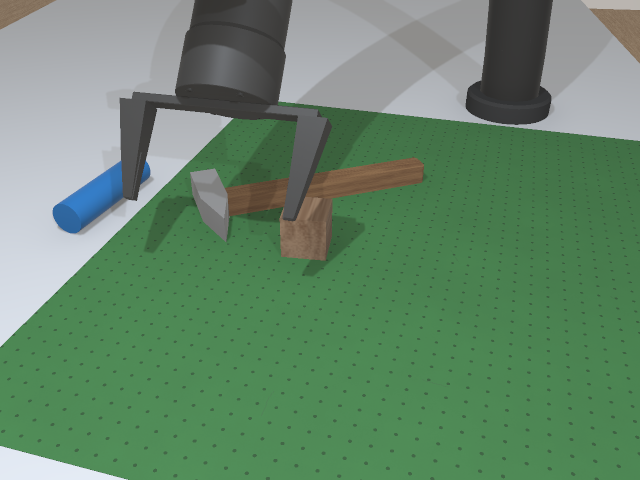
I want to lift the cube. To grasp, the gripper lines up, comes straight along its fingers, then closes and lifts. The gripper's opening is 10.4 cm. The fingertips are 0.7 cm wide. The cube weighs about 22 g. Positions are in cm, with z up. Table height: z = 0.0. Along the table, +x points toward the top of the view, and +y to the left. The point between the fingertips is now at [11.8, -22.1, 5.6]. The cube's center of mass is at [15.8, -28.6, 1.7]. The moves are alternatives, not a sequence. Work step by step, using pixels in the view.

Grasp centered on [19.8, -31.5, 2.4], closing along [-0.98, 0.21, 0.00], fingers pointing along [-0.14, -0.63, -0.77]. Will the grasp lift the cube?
Open fingertips: [331, 227] and [355, 163]
Their height above the table: 2.4 cm
Way in: a finger hits the cube at [316, 215].
Answer: No

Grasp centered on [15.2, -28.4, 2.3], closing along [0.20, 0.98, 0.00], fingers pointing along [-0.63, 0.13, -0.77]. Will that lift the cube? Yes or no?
Open fingertips: [236, 216] and [375, 232]
Their height above the table: 2.3 cm
Way in: clear.
The fingers overlap it by 1.6 cm from their tips.
Width at the pads: 3.3 cm
Once gripped, the pads press on it head-on.
Weight: about 22 g
Center of mass: [306, 227]
The pads can hold that.
Answer: Yes

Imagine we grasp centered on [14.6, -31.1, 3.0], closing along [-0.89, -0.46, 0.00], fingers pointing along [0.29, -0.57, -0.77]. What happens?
Open fingertips: [309, 190] and [379, 258]
Their height above the table: 3.0 cm
Way in: clear.
The fingers overlap it by 0.7 cm from their tips.
They meet a corner or a slope.
That's too steep for friction to hold.
Answer: It slips out of the fingers as they lift.

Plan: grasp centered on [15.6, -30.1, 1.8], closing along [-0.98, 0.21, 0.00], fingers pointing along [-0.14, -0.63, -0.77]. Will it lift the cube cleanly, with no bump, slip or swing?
Open fingertips: [312, 267] and [341, 194]
Their height above the table: 1.8 cm
Way in: clear.
The fingers overlap it by 2.3 cm from their tips.
Width at the pads: 3.3 cm
Once gripped, the pads press on it head-on.
Weight: about 22 g
Center of mass: [306, 227]
The pads can hold that.
Answer: Yes

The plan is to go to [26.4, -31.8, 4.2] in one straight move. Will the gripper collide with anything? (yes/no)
Path of the gripper's tip: [207, 209] to [346, 136]
Height above the table: 5.6 cm to 4.2 cm
Nothing is in the way.
Answer: no
